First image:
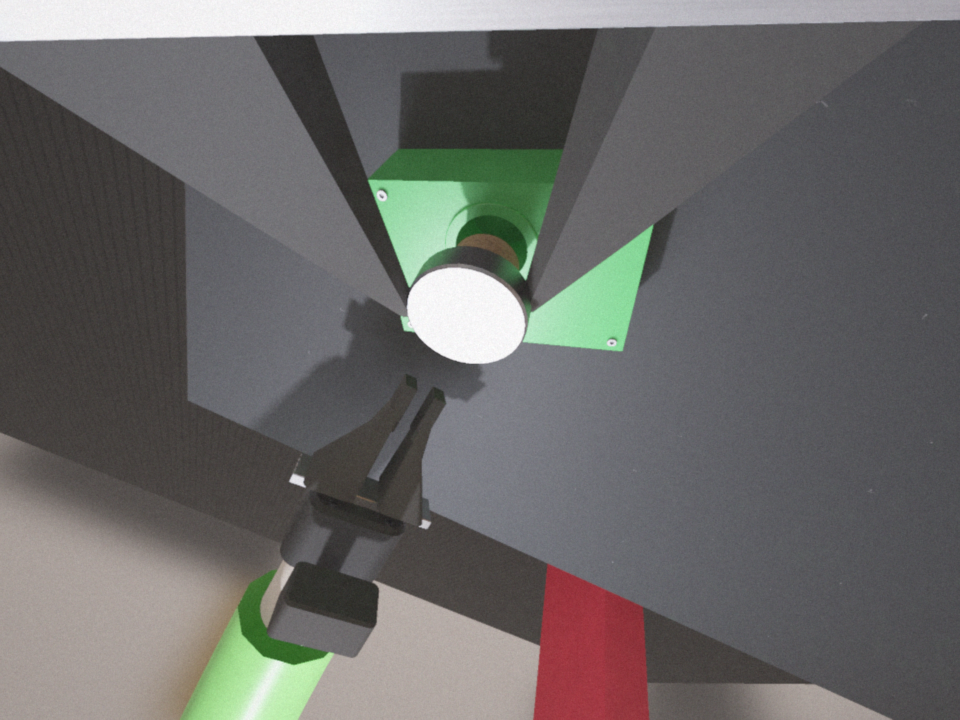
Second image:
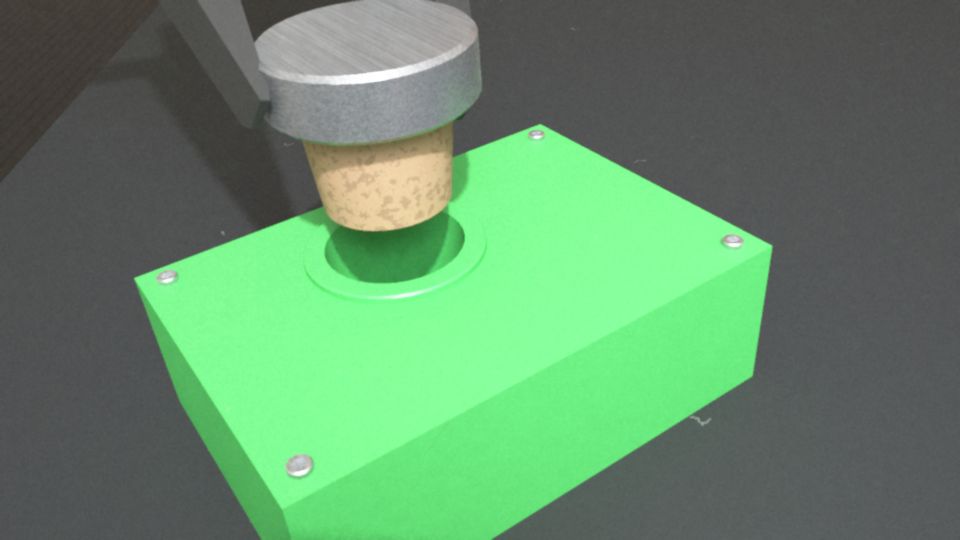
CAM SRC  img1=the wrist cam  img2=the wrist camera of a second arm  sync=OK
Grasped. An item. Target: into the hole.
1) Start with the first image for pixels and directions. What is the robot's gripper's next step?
It's lined up and straight, so guide it straight in.
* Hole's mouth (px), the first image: (491,250)
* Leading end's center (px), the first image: (485,265)
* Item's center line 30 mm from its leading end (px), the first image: (467,313)
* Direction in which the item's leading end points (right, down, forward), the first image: [0.21, -0.69, 0.69]
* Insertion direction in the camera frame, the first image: [0.21, -0.69, 0.69]
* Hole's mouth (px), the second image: (394,242)
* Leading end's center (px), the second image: (388,196)
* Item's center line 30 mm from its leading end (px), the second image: (366,53)
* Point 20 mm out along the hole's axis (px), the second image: (382,157)
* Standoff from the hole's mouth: 11.1 mm
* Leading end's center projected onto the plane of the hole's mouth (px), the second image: (395,242)
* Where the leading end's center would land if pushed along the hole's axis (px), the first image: (491,250)
